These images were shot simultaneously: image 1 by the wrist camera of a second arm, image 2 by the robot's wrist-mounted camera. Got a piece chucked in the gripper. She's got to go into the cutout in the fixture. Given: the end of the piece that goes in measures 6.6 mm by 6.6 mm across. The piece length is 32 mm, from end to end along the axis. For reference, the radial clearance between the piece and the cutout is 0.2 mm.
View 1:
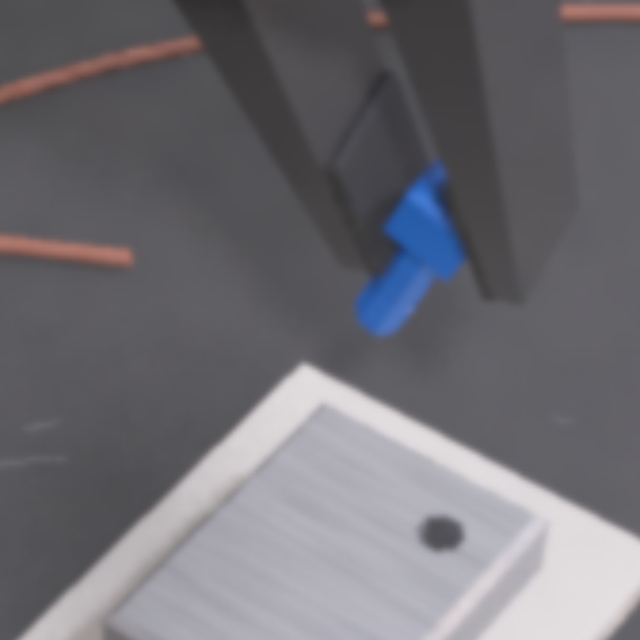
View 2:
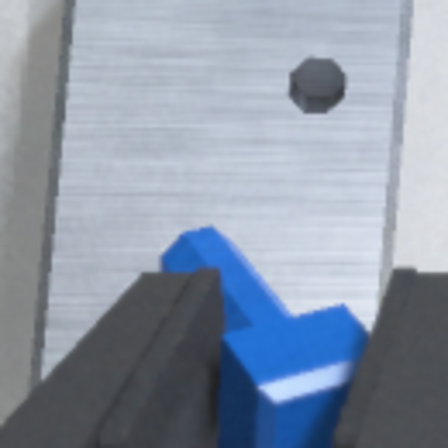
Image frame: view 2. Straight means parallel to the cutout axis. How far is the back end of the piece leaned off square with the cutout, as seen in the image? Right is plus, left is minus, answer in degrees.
24°
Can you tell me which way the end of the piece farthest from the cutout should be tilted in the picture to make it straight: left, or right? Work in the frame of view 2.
Left
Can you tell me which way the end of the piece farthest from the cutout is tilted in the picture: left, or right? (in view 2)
Right
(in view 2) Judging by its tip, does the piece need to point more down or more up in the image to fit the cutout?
down
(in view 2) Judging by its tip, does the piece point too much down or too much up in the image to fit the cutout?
up
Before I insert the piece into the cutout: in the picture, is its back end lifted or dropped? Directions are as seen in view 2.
Dropped
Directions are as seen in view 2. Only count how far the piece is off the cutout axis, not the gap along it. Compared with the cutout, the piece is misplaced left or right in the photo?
Left
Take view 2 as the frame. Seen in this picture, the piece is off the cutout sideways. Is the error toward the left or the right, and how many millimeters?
Toward the left, 9.0 mm
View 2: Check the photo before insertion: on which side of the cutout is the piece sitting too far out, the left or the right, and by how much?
The left, 9.0 mm
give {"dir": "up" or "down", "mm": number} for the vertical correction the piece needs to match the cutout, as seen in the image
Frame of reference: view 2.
{"dir": "up", "mm": 7.3}
